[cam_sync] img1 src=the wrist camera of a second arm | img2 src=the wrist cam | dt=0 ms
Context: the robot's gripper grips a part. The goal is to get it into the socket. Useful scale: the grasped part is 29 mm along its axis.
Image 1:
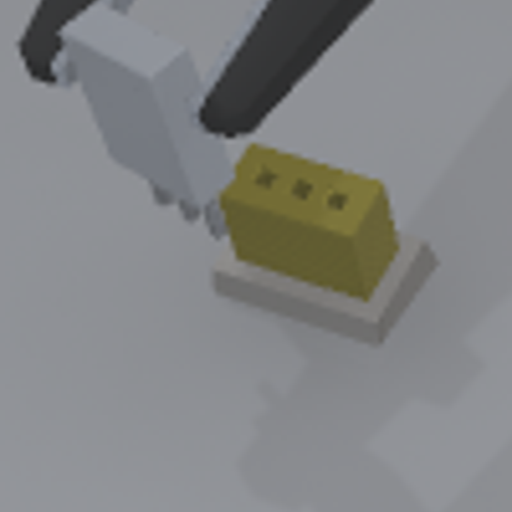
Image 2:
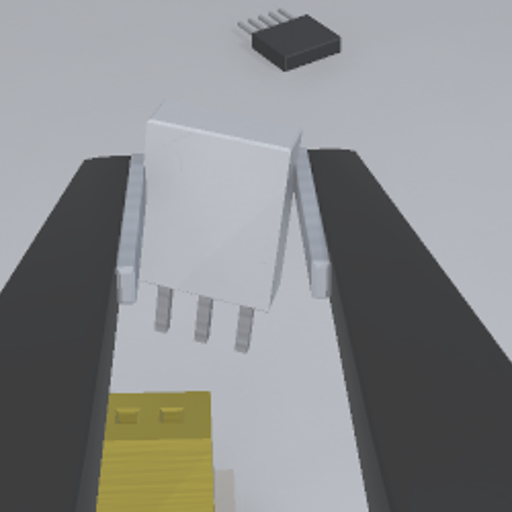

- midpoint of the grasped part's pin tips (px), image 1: (192, 217)
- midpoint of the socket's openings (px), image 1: (300, 188)
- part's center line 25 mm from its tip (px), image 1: (132, 66)
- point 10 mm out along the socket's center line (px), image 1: (286, 136)
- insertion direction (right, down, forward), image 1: [0.12, 0.68, 0.73]
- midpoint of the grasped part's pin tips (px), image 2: (201, 338)
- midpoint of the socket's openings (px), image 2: (127, 416)
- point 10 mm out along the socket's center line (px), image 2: (122, 342)
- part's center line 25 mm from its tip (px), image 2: (221, 158)
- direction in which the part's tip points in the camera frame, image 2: [-0.07, 0.88, 0.46]
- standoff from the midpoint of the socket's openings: 3.2 mm
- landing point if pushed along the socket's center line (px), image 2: (202, 361)
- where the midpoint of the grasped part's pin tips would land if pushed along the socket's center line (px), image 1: (197, 233)
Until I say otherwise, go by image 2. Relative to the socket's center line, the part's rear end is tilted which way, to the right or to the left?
right
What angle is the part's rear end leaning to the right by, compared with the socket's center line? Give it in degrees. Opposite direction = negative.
+7
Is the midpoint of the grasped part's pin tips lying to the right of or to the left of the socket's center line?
right
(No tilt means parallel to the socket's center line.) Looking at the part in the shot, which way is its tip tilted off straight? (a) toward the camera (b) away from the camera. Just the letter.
b
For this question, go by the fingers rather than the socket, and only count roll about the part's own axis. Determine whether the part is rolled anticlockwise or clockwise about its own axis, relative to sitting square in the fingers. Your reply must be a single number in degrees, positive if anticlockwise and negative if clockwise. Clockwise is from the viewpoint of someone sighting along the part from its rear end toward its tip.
-16
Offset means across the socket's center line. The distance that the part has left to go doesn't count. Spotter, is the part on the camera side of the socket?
No
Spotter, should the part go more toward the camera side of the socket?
Yes
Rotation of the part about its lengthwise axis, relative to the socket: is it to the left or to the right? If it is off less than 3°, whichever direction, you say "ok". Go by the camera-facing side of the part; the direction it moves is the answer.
left
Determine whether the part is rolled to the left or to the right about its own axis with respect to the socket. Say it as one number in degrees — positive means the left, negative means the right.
+16
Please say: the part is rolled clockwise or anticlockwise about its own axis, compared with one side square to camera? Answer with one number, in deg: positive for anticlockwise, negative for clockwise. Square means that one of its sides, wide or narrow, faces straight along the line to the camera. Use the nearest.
-12
